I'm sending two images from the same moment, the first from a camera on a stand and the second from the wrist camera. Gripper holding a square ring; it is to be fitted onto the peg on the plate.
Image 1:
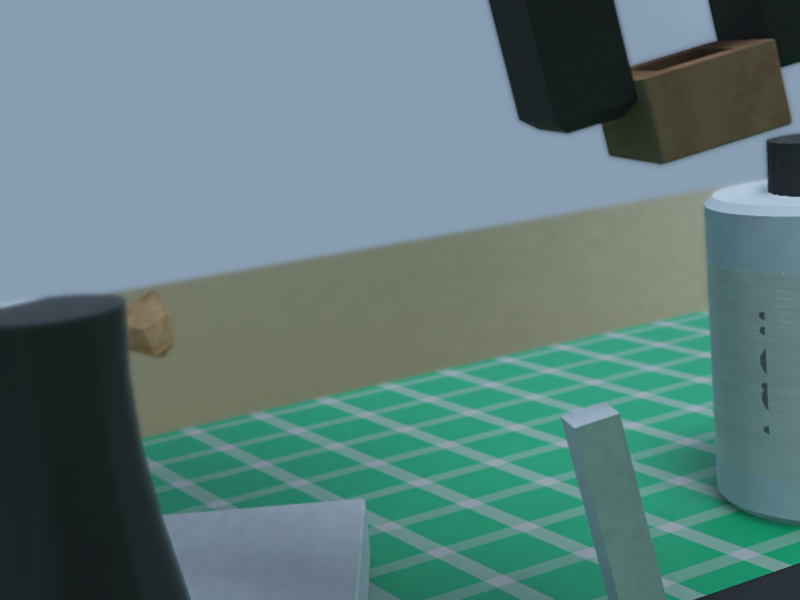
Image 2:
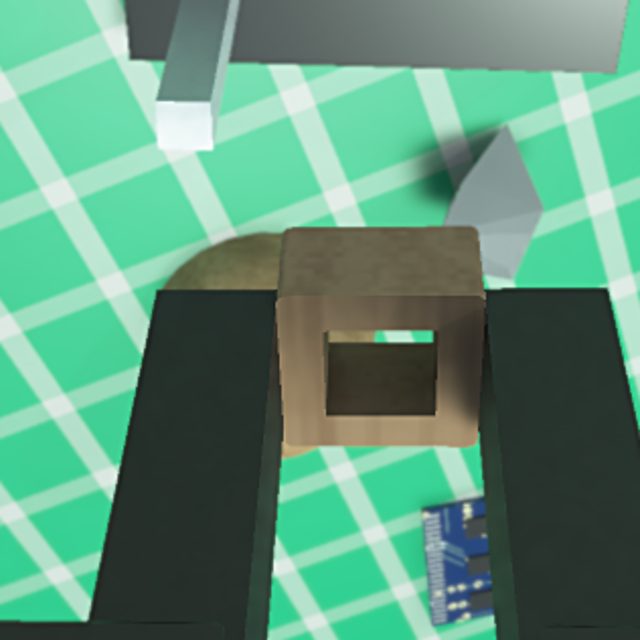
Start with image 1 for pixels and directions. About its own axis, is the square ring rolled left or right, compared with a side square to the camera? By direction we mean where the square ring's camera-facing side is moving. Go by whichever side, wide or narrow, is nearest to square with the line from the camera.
Right
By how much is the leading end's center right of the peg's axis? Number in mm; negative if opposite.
24.7
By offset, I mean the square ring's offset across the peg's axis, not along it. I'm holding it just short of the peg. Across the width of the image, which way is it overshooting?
To the right.
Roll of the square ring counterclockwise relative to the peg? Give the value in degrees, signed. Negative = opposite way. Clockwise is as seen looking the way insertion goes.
3
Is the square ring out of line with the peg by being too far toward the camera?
No
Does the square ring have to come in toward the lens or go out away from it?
in
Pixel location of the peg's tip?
(589, 414)
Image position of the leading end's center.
(697, 140)
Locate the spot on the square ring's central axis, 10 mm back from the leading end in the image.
(682, 73)
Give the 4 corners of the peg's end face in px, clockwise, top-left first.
(560, 416), (604, 401), (619, 413), (574, 428)
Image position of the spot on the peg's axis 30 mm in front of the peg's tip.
(540, 222)
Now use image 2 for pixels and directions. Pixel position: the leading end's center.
(380, 302)
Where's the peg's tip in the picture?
(184, 126)
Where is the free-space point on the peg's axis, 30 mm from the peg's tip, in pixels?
(154, 263)
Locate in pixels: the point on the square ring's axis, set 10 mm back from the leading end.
(380, 361)
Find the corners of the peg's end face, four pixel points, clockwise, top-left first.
(155, 101), (210, 102), (212, 150), (158, 148)
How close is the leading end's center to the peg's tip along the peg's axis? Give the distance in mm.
34.9 mm
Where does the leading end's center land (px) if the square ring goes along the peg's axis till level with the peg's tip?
(379, 136)
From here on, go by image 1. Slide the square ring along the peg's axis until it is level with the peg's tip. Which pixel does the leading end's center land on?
(749, 364)
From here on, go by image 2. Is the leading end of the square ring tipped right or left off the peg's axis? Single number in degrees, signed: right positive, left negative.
0
